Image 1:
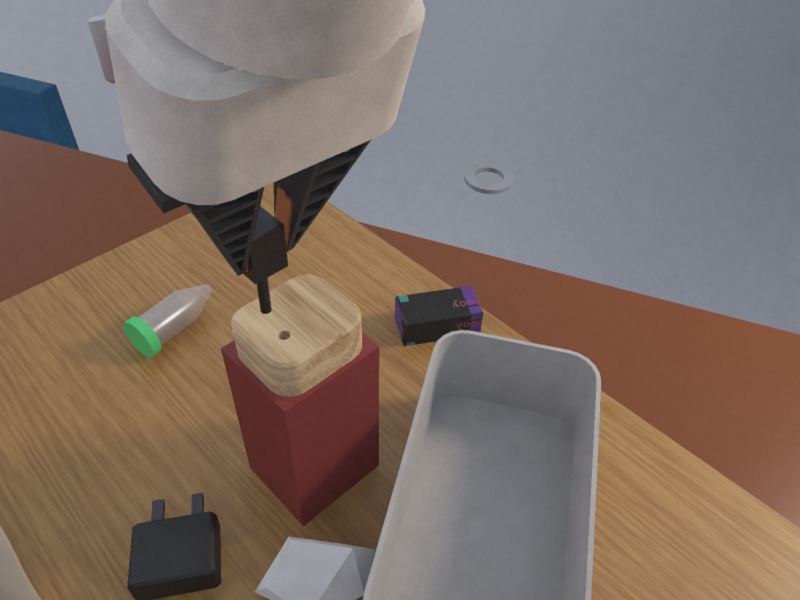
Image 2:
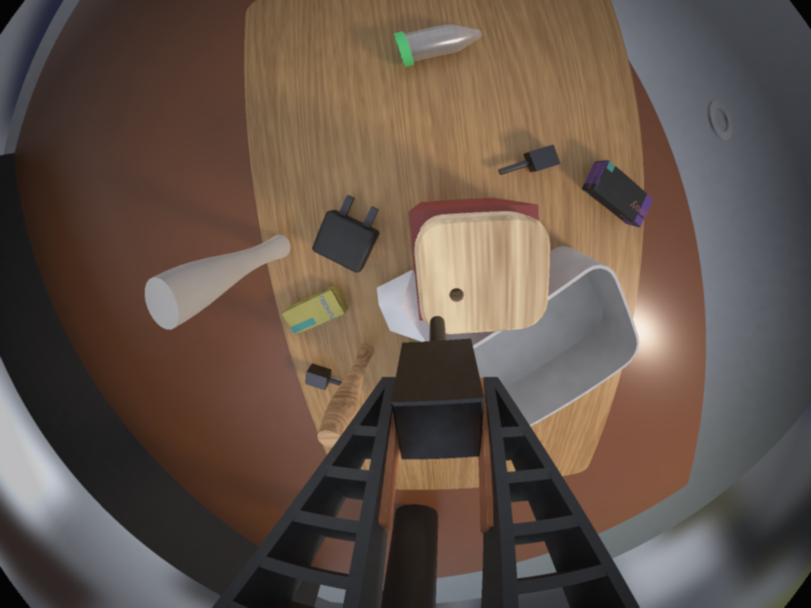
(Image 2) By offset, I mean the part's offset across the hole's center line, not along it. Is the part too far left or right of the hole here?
left
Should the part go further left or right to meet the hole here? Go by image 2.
right
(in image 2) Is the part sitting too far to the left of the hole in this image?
Yes
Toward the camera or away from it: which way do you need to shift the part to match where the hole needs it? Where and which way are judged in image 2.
Toward
